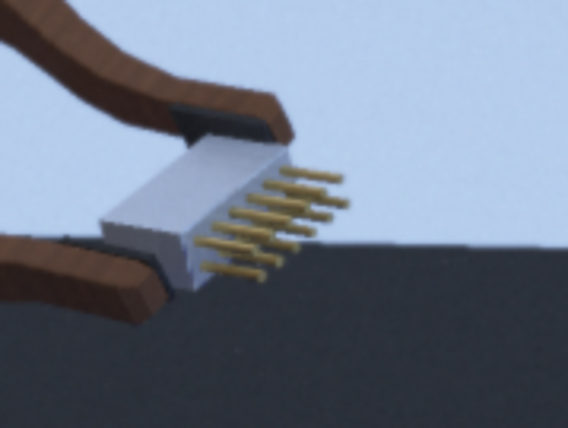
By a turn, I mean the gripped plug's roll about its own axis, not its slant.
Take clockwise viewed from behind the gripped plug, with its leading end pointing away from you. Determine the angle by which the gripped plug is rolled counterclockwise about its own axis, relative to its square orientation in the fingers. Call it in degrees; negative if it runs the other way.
+14

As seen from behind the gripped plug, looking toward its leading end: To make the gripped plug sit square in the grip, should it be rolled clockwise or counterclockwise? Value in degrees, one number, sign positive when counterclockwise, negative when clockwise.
-14
